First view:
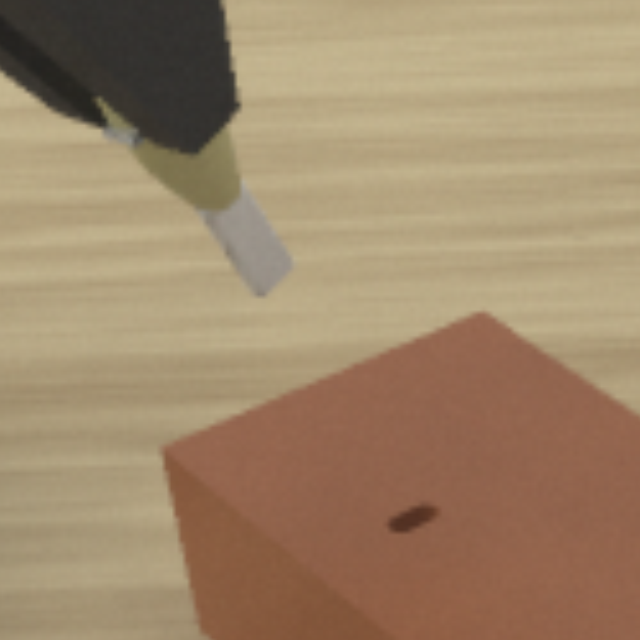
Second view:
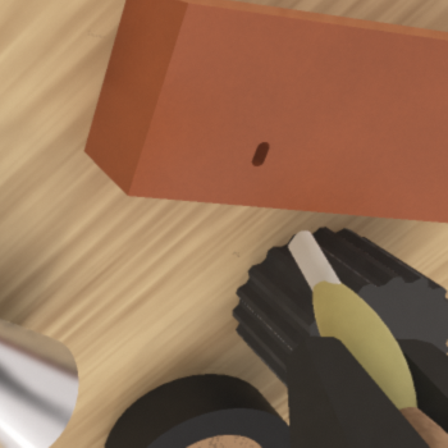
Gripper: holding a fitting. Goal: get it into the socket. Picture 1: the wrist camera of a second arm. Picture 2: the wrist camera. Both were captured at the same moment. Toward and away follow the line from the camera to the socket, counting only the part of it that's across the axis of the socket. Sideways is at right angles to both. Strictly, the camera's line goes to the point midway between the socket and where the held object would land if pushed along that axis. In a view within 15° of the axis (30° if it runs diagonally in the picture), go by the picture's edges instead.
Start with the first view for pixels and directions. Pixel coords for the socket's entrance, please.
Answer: [413, 518]
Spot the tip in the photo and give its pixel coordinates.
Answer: [273, 278]
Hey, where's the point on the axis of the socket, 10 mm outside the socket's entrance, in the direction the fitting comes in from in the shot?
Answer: [398, 401]
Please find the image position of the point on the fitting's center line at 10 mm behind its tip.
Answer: [197, 162]
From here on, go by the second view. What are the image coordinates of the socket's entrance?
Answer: [260, 154]
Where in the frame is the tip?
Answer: [299, 239]
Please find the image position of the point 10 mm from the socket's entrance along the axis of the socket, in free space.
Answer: [307, 182]
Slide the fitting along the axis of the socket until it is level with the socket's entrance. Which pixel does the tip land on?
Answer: [213, 177]
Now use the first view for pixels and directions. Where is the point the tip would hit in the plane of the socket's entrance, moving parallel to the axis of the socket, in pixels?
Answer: [310, 503]
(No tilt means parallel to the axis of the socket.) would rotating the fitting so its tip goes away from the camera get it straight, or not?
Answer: no
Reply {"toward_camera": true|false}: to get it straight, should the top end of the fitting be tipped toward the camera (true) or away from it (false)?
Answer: {"toward_camera": false}
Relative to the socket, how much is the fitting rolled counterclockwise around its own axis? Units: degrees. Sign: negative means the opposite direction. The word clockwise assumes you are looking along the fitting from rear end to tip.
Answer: 9
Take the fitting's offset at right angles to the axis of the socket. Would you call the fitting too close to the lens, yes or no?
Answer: No
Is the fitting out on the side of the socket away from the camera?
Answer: Yes
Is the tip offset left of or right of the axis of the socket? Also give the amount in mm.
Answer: 7 mm left
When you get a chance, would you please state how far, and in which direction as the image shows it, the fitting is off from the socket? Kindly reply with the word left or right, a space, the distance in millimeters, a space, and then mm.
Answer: left 7 mm
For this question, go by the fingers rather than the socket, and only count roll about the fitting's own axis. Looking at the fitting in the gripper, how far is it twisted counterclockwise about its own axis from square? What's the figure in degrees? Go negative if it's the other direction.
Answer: 0
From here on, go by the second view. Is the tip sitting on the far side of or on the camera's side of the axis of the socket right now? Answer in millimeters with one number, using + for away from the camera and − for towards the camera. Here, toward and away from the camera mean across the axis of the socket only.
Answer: -4
